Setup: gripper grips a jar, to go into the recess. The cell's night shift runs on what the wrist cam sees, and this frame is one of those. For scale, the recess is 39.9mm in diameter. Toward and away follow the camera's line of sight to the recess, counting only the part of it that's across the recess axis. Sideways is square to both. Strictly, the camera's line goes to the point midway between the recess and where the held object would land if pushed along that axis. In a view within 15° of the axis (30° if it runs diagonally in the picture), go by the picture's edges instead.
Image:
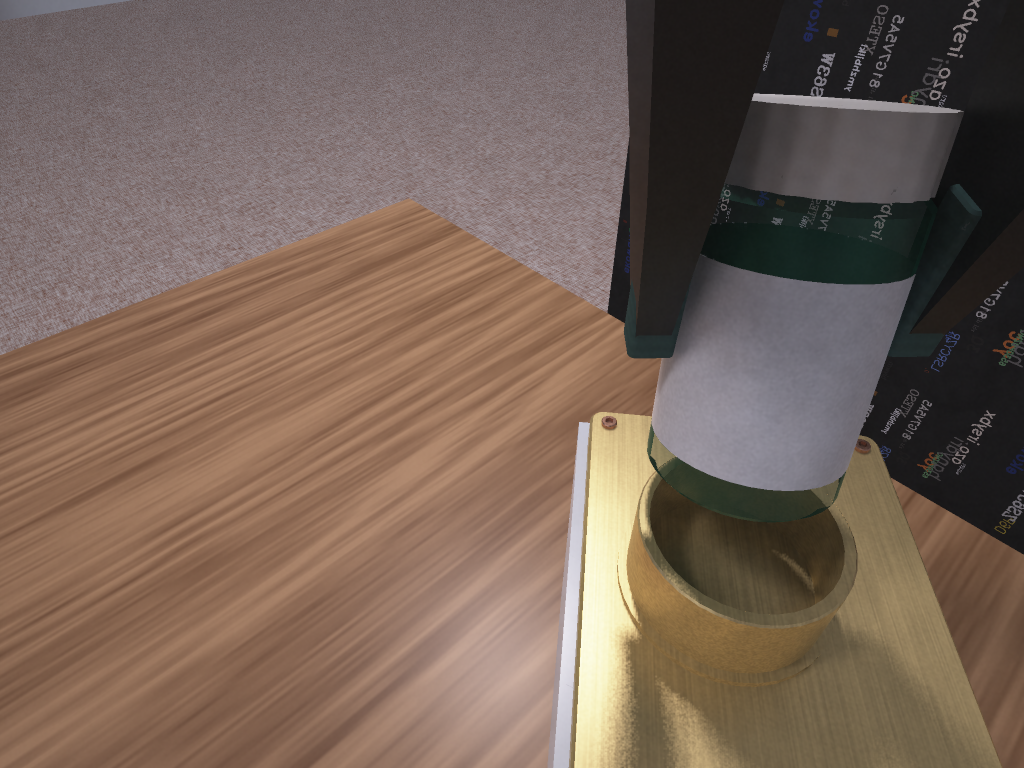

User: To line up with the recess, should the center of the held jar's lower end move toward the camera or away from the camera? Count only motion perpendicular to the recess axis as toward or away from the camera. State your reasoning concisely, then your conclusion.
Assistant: Lower end at [737, 469], recess at [744, 526]
Gap along the axis ≈ 10.6 mm
Pushed straight in, it lands at [726, 500]
Its miss has a component of 17.0 px away from the camera
Scale that way ≈ 3.54 px/mm
Offset = 17.0 / 3.54 = 4.8 mm
So: toward
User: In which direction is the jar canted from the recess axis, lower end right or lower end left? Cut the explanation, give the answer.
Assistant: right
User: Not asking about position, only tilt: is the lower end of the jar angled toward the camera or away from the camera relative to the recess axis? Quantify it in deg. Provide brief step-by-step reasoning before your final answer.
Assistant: If it were straight, the jar would be seen about 43° from end-on
It's seen about 58° from end-on
Its upper end leans 58 - 43 = 15° away from the camera, so its lower end points toward the camera
So: toward, 15°
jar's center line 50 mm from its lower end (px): [798, 231]
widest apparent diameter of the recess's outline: 204 px
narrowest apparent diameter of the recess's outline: 146 px
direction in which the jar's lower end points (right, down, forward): [-0.05, 0.89, 0.46]
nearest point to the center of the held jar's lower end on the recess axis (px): [757, 495]
